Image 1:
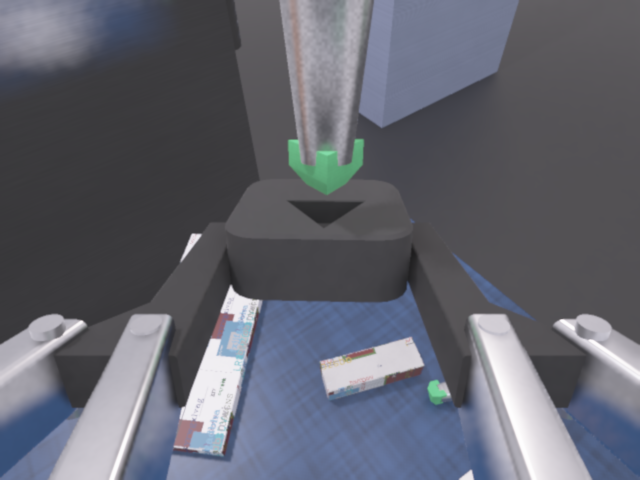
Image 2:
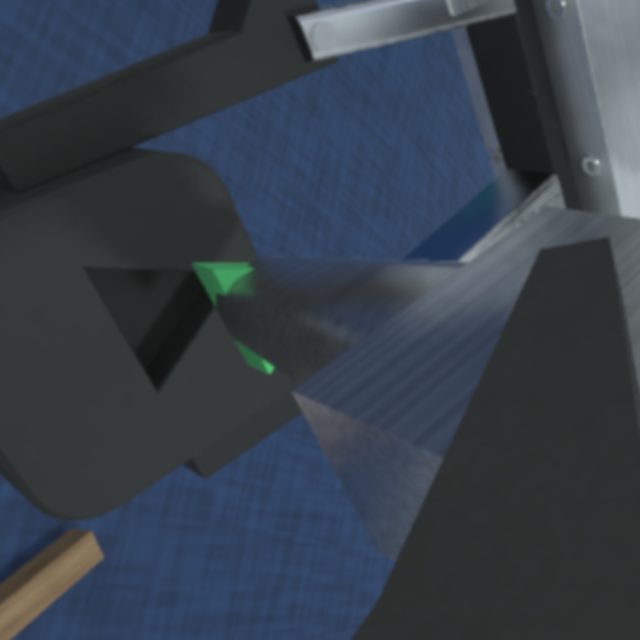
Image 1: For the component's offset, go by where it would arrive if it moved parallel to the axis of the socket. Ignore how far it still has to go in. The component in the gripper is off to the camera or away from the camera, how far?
To the camera, 7.2 mm.
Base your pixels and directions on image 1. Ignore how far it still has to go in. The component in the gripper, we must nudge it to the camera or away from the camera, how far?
Away from the camera, 7.2 mm.
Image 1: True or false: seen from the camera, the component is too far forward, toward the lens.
True
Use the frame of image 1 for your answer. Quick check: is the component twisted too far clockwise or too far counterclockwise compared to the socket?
counterclockwise
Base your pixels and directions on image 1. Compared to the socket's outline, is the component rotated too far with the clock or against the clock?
against
